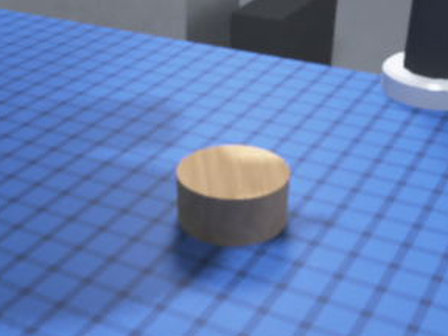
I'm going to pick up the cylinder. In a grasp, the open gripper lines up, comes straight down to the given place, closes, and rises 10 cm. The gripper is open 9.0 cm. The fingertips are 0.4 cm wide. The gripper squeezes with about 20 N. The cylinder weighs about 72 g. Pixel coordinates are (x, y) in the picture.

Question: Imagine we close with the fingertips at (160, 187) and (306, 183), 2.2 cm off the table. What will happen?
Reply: It's held firmly, and lifts cleanly.
